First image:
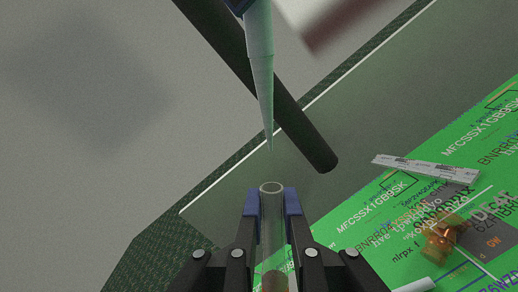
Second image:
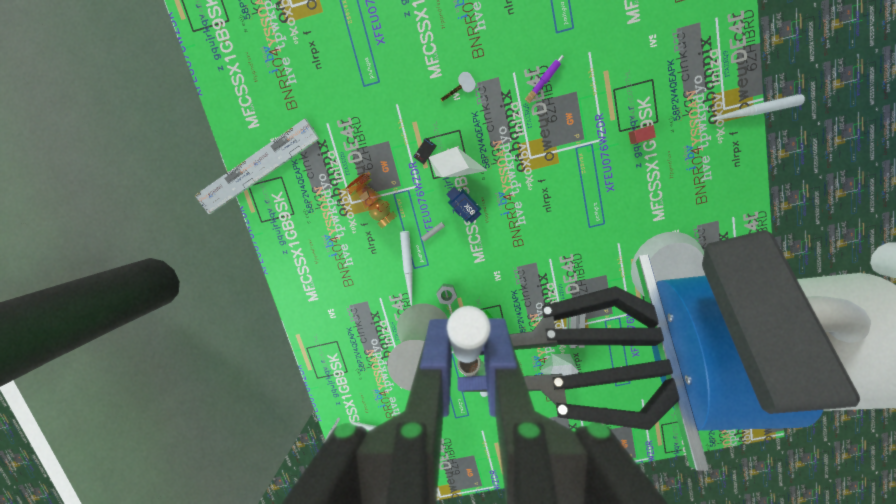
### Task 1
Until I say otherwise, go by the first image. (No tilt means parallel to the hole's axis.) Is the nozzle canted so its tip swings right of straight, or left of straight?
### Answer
Right
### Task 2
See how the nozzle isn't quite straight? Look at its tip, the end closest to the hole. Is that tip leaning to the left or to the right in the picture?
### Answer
Right
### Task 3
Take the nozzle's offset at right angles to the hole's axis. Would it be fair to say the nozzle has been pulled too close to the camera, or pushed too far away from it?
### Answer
pulled
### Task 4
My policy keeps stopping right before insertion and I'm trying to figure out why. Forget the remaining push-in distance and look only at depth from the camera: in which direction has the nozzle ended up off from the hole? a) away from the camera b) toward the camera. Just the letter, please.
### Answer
b
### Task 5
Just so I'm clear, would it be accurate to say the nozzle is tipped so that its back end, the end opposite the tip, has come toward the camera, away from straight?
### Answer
Yes
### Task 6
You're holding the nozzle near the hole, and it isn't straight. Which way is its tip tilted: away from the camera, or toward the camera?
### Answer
away
